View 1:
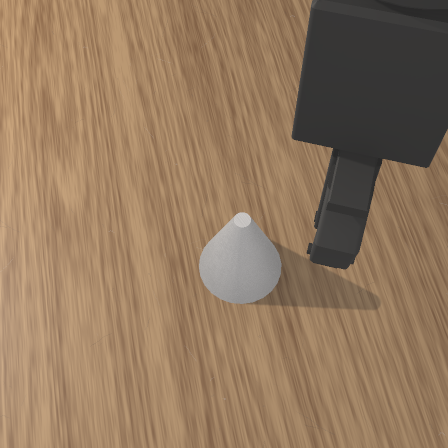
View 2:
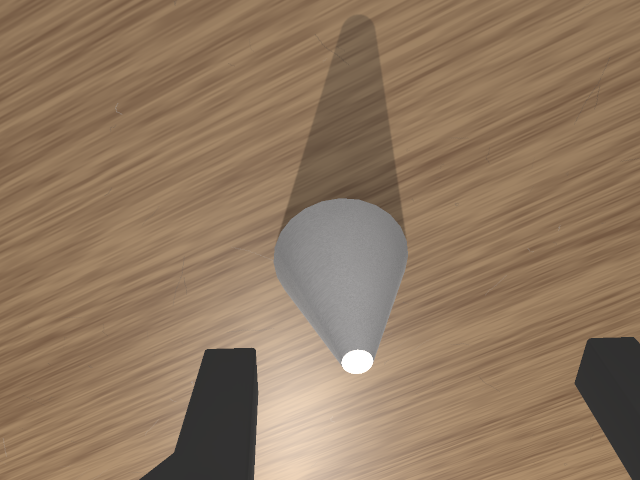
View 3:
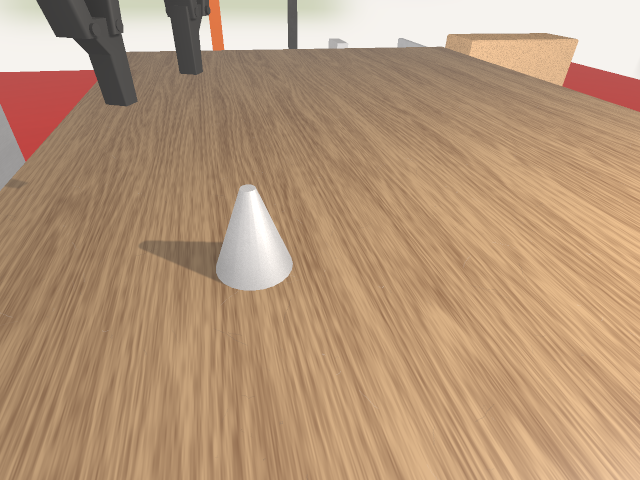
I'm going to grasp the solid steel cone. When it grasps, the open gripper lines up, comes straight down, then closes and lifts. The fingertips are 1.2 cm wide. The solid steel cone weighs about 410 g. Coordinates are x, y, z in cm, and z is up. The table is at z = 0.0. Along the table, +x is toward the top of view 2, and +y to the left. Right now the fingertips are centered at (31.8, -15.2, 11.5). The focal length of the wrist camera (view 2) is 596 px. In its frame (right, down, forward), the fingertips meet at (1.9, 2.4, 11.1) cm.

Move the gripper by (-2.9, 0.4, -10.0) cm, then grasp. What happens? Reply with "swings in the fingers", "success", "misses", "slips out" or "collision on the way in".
slips out

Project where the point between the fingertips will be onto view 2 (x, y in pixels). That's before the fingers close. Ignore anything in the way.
(346, 237)

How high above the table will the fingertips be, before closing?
1.4 cm

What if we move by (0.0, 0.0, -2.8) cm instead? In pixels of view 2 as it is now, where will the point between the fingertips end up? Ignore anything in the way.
(396, 283)

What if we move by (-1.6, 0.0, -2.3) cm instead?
(395, 351)

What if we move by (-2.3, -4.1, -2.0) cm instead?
(565, 378)

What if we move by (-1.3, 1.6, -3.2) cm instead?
(324, 321)

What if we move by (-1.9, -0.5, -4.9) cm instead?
(396, 296)

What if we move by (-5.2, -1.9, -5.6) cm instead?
(430, 367)
